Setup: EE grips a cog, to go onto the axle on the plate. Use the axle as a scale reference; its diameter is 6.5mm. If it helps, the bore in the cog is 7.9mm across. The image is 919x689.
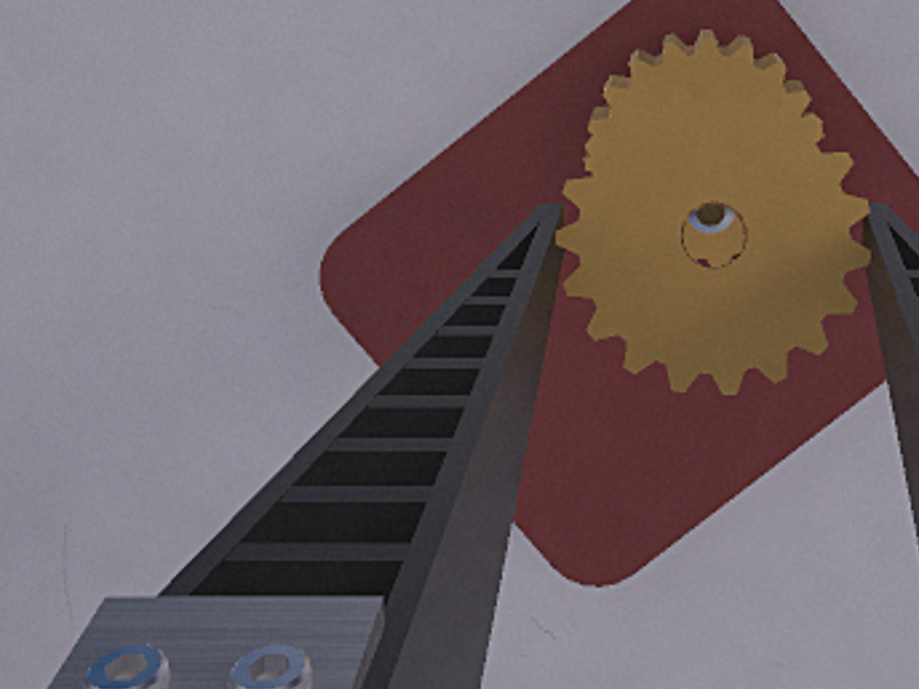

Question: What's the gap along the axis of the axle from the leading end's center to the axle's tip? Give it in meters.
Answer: Hard to tell when looking along the axis: probably 0.0000 to 0.0130 m. A look from the side would settle it.

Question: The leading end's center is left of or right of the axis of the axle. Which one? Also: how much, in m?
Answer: 0.0003 m right
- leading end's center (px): [713, 236]
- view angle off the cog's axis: 0.6°

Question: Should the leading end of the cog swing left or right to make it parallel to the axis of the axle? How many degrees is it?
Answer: 1.4° left
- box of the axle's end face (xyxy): [695, 197, 725, 226]
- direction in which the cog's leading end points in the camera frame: [0.00, 0.12, 0.99]

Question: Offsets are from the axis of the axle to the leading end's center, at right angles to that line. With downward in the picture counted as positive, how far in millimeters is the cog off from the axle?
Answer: +2.0 mm

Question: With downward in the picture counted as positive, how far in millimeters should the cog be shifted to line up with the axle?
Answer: -2.0 mm
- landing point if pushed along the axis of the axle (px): [712, 226]
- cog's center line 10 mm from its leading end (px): [713, 235]
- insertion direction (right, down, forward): [-0.02, -0.13, 0.99]

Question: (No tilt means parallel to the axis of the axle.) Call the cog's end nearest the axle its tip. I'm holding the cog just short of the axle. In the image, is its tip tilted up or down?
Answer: Down
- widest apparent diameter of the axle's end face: 30 px
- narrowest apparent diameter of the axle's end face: 29 px
